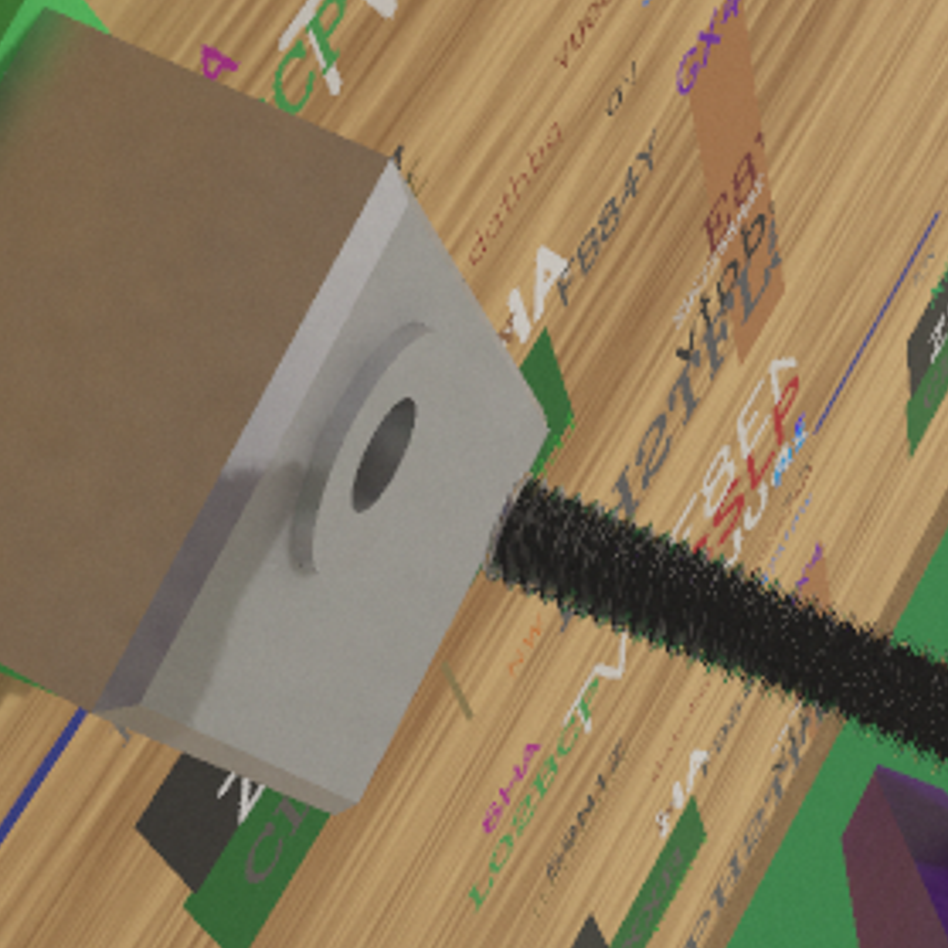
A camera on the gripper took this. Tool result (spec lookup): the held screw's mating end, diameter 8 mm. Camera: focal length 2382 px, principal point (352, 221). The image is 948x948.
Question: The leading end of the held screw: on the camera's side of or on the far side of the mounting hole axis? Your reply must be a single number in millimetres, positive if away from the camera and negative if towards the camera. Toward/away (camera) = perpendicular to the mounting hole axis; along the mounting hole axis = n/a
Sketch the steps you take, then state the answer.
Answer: Leading end at (504, 524), mounting hole at (384, 455)
Gap along the axis ≈ 12.7 mm
Pushed straight in, it lands at (341, 444)
Its miss has a component of 42.6 px towards the camera
Scale that way ≈ 4.32 px/mm
Offset = 42.6 / 4.32 = 9.9 mm
Final answer: -9.9
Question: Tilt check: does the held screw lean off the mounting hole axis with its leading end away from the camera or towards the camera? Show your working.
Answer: If it were straight, the held screw would be seen about 76° from end-on
It's seen about 80° from end-on
Its back end leans 80 - 76 = 4° away from the camera, so its leading end points towards the camera
Final answer: towards
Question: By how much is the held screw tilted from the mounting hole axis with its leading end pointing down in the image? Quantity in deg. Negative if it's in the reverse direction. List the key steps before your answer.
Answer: Leading end at (504, 524)
20 mm back along its center line: (787, 644)
If it were straight, that would be at (778, 658)
The difference has a component of 16.3 px up in the image
At about 15.63 px/mm, that's 16.3 / 15.63 = 1.0 mm
Its back end leans asin(1.0 / 20) = 3° that way, so its leading end points down in the image
Final answer: 3
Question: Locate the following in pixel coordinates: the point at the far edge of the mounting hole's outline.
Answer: (400, 463)
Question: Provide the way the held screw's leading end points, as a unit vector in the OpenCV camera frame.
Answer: [-0.90, -0.35, 0.27]
